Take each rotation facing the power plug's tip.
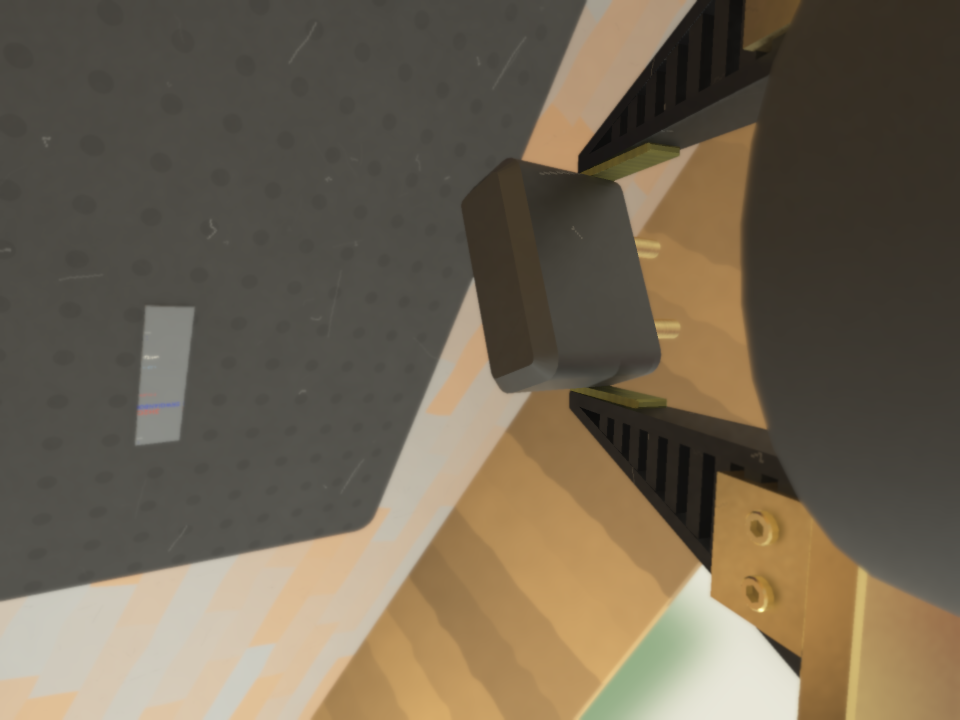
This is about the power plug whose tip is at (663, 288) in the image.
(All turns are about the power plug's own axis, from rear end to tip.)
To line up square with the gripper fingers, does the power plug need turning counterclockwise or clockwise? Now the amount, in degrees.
19.4 degrees counterclockwise

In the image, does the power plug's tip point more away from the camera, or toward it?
away

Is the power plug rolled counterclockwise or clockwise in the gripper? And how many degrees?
19.4 degrees clockwise
